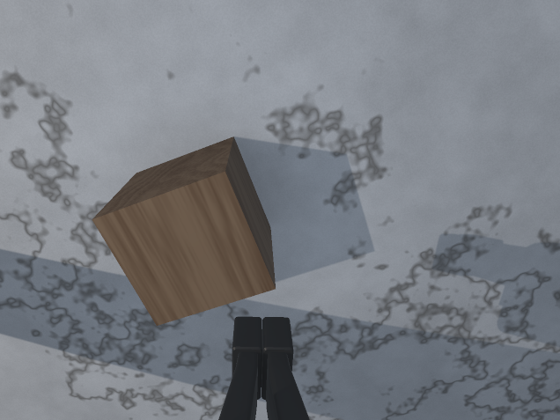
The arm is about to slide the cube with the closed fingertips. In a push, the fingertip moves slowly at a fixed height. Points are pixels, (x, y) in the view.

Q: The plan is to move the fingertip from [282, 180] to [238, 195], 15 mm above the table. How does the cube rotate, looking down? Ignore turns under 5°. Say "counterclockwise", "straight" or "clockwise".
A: straight
